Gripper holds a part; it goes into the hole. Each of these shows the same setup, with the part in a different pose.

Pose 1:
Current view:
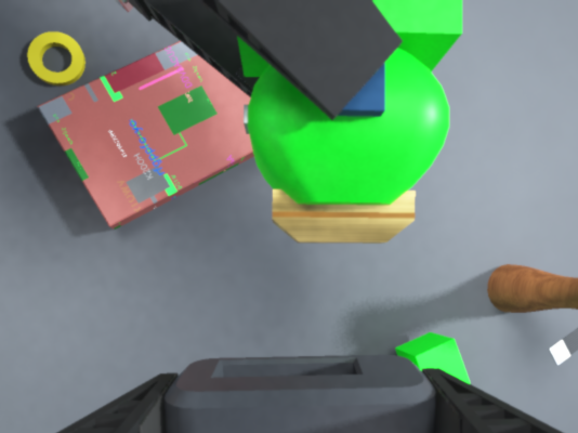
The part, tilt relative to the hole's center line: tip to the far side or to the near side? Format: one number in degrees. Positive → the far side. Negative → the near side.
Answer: -7
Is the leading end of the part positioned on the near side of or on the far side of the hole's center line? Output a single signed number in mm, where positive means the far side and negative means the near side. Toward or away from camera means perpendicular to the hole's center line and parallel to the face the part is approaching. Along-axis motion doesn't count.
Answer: 1
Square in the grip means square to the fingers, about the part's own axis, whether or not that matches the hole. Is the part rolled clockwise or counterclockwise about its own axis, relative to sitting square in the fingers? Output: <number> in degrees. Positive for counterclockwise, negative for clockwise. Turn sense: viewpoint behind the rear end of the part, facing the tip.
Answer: 0
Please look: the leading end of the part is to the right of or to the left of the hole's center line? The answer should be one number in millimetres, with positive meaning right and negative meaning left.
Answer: 12
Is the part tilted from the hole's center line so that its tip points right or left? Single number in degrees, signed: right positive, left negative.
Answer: -1
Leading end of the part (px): [341, 242]
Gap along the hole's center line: 27 mm

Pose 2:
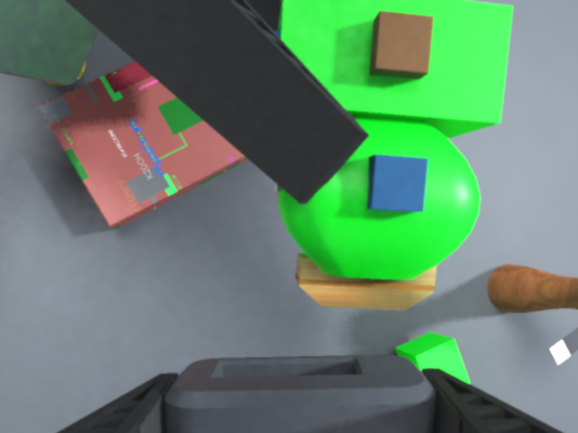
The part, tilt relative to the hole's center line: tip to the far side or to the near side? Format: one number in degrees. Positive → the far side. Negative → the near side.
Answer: 0
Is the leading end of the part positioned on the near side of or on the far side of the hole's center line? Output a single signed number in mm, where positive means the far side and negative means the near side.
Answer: 4
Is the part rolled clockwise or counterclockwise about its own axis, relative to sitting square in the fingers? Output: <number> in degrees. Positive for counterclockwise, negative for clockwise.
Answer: 32
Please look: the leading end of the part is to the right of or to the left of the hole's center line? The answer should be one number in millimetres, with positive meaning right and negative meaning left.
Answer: 17
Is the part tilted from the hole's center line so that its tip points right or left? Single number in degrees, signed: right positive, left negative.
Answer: -5
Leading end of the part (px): [361, 305]
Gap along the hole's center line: 13 mm

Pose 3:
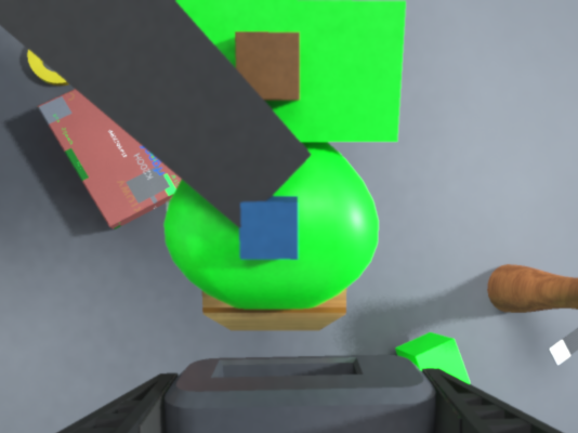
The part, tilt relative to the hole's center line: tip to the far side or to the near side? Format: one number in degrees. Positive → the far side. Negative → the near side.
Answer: 11
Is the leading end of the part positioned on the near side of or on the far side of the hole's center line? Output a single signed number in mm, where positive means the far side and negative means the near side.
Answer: 0
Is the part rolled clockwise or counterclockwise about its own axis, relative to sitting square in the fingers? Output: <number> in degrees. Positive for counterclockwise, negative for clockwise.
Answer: 0
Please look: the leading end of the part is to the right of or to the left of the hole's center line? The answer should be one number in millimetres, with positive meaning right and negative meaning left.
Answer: -2
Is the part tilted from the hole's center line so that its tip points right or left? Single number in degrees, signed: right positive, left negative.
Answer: -1
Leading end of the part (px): [275, 325]
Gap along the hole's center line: 9 mm

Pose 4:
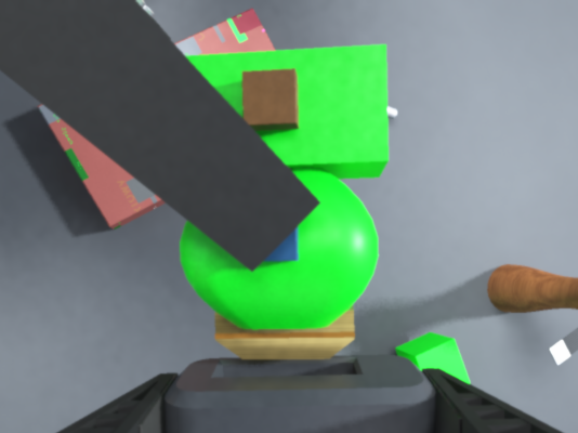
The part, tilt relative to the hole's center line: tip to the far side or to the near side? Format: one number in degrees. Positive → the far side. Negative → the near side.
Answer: -4
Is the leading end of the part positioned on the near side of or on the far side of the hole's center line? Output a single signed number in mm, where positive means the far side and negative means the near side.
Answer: 0
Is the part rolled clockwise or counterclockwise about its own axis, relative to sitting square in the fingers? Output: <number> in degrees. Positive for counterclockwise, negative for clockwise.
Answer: -5
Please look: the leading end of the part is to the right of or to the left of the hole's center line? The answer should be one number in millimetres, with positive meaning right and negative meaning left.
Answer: 0
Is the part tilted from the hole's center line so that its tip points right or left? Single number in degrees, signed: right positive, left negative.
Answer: 0
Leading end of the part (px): [287, 356]
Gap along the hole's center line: 2 mm

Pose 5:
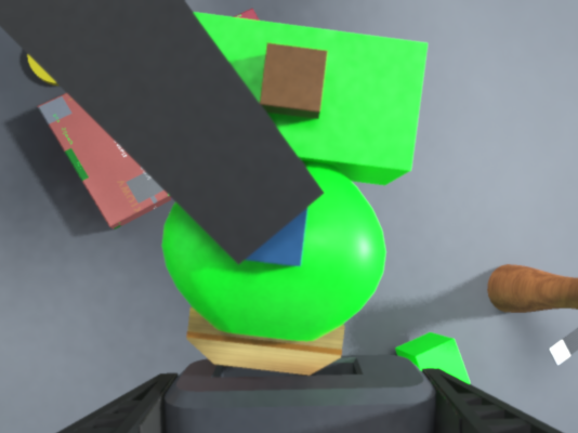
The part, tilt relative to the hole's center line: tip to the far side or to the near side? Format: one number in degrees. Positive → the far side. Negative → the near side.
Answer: -3
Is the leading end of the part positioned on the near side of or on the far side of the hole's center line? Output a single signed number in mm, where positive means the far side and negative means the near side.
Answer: -10
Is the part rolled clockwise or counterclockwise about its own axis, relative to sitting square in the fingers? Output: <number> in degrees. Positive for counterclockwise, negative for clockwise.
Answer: 0
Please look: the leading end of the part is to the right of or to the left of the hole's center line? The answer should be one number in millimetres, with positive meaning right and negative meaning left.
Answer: -5
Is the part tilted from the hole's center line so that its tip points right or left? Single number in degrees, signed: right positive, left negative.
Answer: -8
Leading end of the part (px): [262, 365]
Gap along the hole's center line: 4 mm
